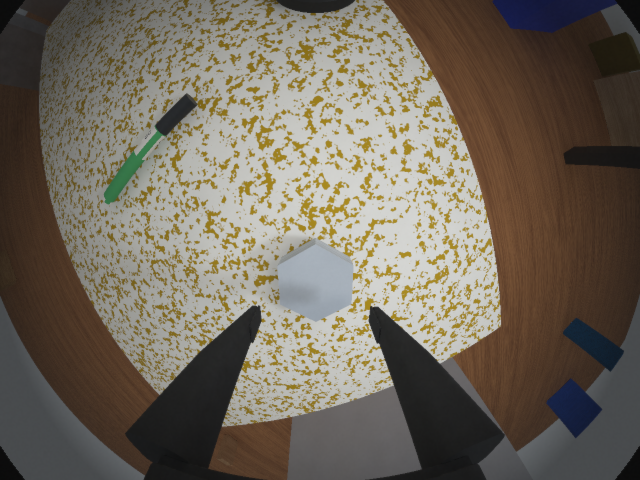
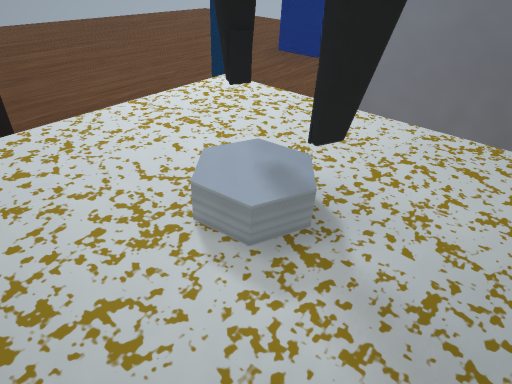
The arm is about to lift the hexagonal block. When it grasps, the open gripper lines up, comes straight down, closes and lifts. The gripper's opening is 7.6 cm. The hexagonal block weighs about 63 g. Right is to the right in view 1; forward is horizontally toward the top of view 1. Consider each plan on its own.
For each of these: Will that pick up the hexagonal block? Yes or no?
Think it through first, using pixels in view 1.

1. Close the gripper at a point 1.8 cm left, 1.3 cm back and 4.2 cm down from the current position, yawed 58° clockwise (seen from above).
Open fingertips: (270, 267) and (317, 332)
Their height above the table: 1.1 cm
Way in: clear.
The fingers overlap it by 1.2 cm from their tips.
They meet a corner or a slope.
That's too steep for friction to hold.
Answer: No

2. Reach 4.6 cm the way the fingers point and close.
Open fingertips: (272, 286) and (358, 287)
Their height above the table: 0.7 cm
Way in: clear.
The fingers overlap it by 1.6 cm from their tips.
Width at the pads: 5.8 cm
Once gripped, the pads press on it head-on.
Weight: about 63 g
Center of mass: (315, 280), 0.8 cm horizontally from the middle of where it's gripped
The pads can hold that.
Answer: Yes

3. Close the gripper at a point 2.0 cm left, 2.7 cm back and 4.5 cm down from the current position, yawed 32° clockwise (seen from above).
Open fingertips: (257, 293) and (328, 331)
Their height above the table: 0.8 cm
Way in: clear.
Between the pads: nothing. They close 0.4 cm to the side of it.
Answer: No
